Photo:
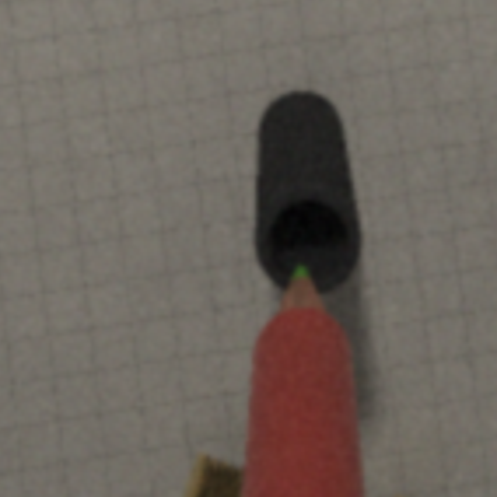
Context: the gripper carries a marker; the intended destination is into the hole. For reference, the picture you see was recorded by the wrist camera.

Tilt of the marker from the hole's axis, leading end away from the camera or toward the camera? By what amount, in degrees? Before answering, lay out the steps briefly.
If it were straight, the marker would be seen about 26° from end-on
It's seen about 22° from end-on
Its rear end leans 26 - 22 = 4° toward the camera, so its leading end points away from the camera
Answer: 4° away
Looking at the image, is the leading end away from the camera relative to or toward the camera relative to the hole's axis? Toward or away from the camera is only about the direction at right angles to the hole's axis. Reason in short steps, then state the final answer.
Leading end at (301, 270), hole at (308, 241)
Gap along the axis ≈ 16.7 mm
Pushed straight in, it lands at (298, 224)
Its miss has a component of 17.5 px toward the camera
Scale that way ≈ 5.73 px/mm
Offset = 17.5 / 5.73 = 3.1 mm
Answer: toward
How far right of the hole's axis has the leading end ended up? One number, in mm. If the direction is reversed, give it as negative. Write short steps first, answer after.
Leading end at (301, 270), hole at (308, 241)
Gap along the axis ≈ 16.7 mm
Pushed straight in, it lands at (298, 224)
Its miss has a component of 8.6 px left
Scale that way ≈ 5.6 px/mm
Offset = 8.6 / 5.6 = 1.5 mm
Answer: -1.5
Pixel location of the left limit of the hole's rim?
(267, 244)
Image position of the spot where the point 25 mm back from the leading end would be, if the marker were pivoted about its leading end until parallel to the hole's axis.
(305, 358)
